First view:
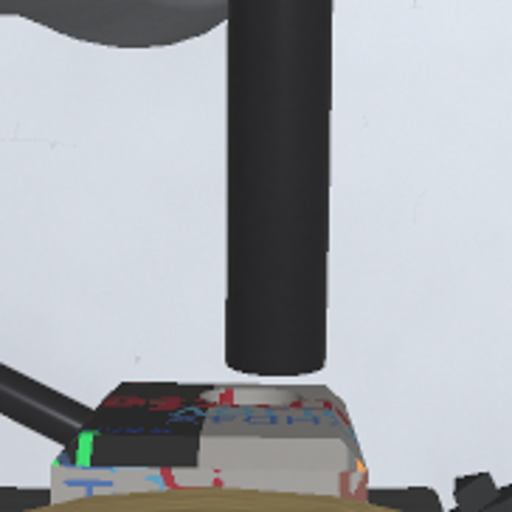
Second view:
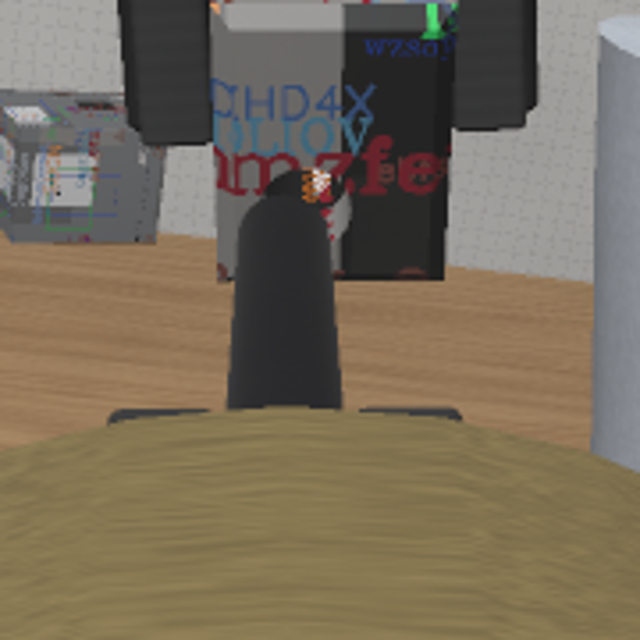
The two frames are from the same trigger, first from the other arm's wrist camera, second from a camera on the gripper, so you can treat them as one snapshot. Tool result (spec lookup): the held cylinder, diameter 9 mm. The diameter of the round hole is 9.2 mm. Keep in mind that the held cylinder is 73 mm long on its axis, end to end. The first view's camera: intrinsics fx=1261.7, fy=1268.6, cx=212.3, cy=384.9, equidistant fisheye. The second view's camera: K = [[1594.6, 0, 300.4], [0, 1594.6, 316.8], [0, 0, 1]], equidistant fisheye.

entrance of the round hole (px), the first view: (251, 396)
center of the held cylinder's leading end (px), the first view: (275, 362)
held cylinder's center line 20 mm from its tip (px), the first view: (278, 137)
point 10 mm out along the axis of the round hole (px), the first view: (252, 282)
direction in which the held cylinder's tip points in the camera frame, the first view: [0.00, 0.96, 0.28]
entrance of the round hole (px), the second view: (304, 209)
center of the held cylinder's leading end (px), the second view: (283, 238)
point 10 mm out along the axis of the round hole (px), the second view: (306, 259)
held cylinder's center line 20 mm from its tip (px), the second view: (284, 321)
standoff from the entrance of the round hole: 2.8 mm
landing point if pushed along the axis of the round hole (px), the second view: (283, 224)
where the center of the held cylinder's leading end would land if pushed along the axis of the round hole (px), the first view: (274, 393)

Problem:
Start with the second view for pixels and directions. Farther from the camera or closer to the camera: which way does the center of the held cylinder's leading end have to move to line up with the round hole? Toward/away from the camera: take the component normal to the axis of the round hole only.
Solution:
closer

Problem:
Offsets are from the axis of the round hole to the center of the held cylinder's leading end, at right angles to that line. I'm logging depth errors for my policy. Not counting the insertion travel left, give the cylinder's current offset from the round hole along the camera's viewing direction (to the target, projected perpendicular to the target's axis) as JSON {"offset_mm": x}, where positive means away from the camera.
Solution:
{"offset_mm": 1.6}

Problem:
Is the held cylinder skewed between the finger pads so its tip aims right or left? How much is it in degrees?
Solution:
0°

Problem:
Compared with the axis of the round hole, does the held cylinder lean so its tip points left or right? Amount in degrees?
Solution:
0°

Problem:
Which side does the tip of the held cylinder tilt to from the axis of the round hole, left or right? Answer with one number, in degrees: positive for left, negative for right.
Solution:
0

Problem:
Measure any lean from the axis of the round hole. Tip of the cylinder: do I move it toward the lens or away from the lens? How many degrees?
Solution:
Toward the lens, 8°

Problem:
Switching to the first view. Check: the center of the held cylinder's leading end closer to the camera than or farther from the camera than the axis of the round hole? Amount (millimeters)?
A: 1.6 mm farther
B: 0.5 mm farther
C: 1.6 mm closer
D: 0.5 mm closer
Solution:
A

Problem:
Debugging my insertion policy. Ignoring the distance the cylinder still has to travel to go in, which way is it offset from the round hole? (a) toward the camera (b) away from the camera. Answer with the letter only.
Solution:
b
